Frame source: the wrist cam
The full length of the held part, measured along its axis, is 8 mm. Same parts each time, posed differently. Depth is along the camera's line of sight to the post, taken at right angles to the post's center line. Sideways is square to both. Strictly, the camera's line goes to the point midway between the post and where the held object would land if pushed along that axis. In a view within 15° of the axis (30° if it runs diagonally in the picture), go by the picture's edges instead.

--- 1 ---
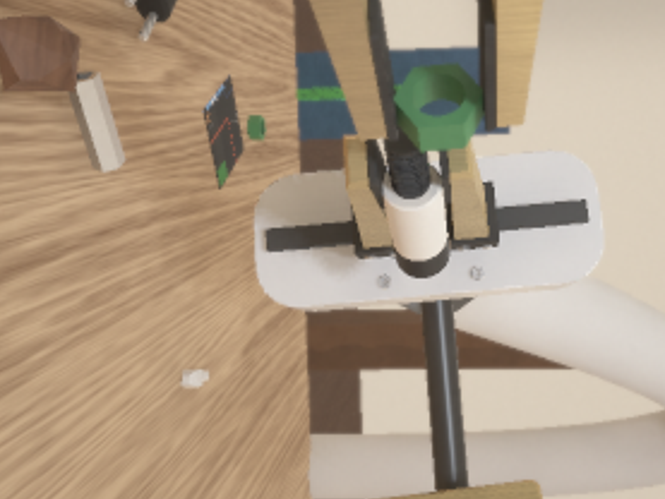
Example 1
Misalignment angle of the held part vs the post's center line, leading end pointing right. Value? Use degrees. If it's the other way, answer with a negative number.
0

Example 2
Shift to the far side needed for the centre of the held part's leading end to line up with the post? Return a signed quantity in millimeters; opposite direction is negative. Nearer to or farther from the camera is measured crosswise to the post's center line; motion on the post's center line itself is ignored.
+5.3

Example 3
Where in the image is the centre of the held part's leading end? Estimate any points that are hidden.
[440, 120]

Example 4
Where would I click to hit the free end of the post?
[404, 137]

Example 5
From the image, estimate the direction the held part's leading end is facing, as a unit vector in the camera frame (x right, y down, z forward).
[0.07, 0.56, 0.83]

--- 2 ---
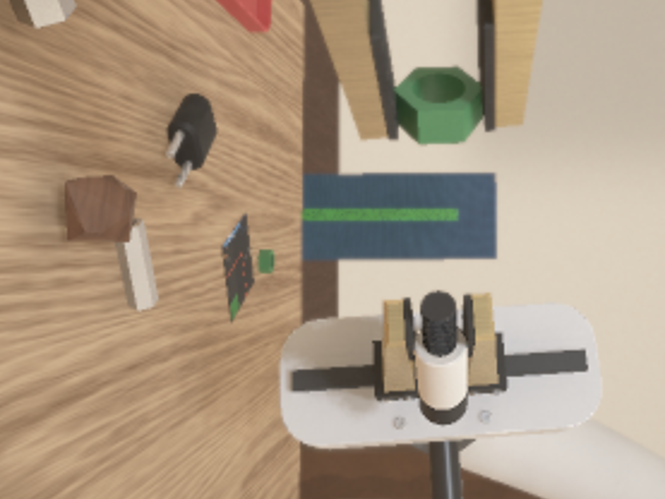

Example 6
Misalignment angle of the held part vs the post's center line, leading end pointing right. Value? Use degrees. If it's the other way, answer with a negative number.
-2

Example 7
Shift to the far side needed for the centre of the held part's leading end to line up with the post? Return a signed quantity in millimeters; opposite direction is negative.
-3.5

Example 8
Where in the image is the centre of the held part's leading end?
[438, 121]

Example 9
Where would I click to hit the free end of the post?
[438, 305]

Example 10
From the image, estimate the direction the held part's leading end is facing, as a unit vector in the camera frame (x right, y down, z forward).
[0.00, 0.78, 0.63]

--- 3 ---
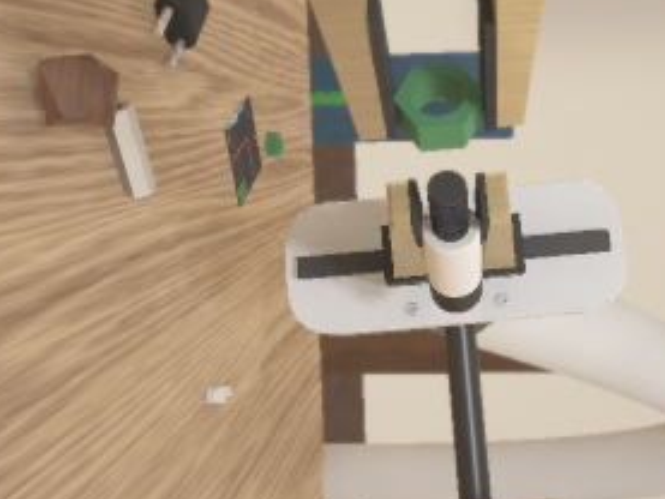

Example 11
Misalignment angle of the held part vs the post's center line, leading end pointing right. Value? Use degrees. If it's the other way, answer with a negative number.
0

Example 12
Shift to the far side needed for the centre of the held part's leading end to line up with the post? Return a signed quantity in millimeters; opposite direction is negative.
0.0

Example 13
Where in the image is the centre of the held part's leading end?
[440, 120]

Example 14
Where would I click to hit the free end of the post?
[446, 186]

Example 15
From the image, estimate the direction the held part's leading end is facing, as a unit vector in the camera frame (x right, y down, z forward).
[0.07, 0.56, 0.83]

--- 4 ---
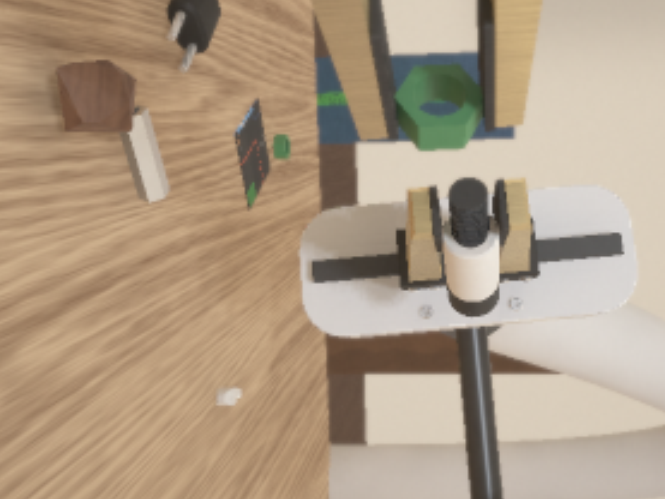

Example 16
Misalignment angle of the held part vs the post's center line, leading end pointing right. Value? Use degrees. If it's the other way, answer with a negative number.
-4

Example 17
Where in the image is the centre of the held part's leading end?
[439, 120]

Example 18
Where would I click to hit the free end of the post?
[468, 193]

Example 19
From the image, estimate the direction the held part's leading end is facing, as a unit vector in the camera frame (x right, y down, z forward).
[-0.01, 0.56, 0.83]

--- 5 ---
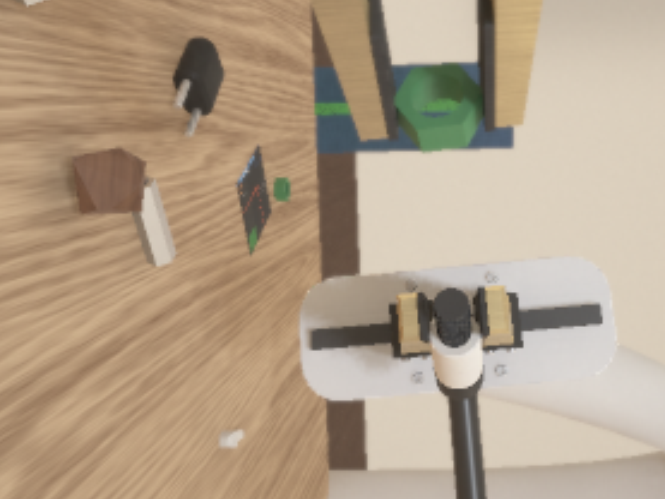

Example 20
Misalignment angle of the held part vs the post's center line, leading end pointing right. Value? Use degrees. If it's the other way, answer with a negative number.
+4

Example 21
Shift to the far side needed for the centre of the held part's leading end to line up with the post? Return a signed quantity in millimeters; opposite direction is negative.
-13.6

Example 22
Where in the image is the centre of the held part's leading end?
[441, 119]

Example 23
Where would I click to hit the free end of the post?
[451, 303]

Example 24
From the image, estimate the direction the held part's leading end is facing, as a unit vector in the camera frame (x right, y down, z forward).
[0.13, 0.54, 0.83]

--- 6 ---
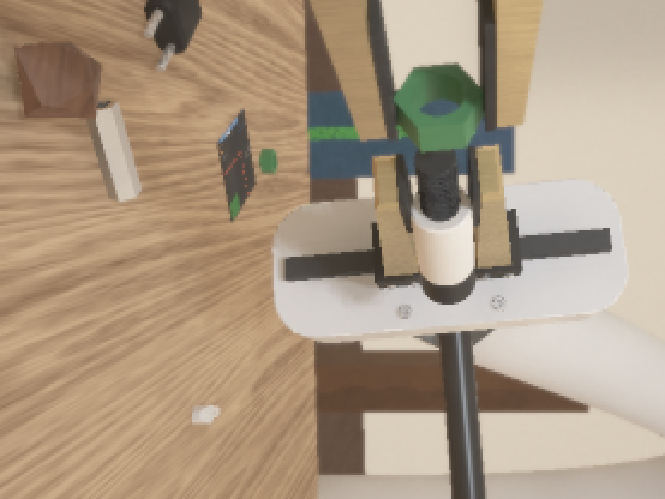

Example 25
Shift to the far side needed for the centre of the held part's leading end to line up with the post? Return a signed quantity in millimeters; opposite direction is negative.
0.0

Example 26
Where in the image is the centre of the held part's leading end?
[440, 120]

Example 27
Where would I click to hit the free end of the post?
[435, 157]

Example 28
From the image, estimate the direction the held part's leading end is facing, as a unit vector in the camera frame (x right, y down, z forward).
[0.07, 0.56, 0.83]

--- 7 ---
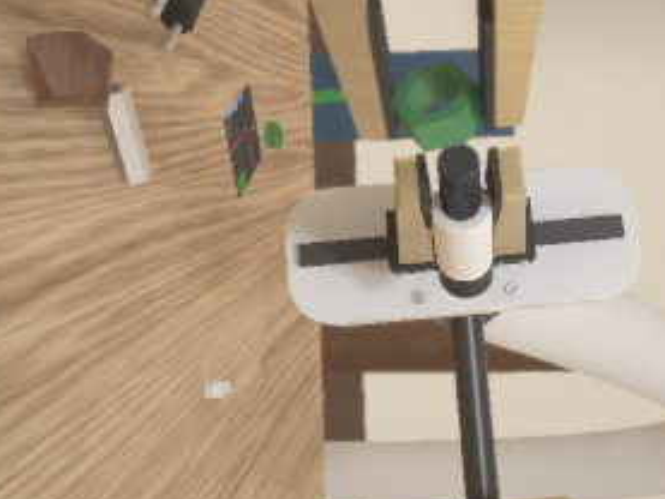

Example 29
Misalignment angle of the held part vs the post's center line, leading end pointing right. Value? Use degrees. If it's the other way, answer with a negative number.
+13

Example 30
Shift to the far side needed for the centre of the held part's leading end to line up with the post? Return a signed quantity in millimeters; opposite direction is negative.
-1.2

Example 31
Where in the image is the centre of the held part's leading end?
[444, 120]

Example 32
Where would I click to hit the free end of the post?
[458, 160]

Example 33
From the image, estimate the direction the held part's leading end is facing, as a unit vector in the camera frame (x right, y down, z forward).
[0.30, 0.60, 0.74]

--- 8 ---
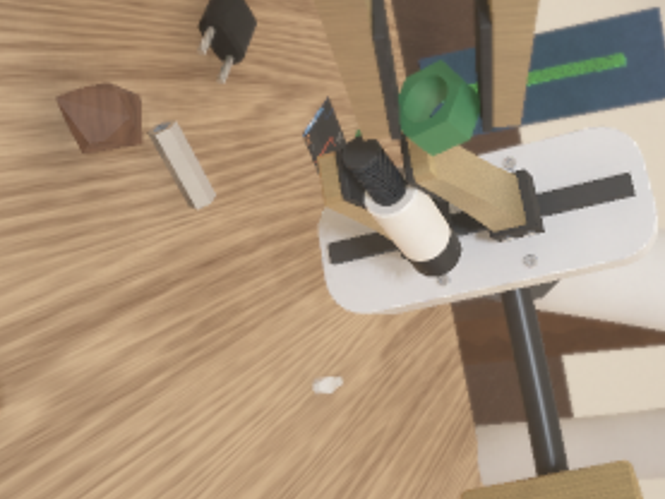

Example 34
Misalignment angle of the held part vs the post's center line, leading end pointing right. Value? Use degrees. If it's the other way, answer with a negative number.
+14

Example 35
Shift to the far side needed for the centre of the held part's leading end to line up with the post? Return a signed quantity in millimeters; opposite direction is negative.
+18.3

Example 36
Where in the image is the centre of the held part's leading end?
[448, 118]

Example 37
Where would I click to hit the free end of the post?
[360, 150]

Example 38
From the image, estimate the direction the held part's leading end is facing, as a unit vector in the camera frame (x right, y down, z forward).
[0.58, 0.43, 0.69]
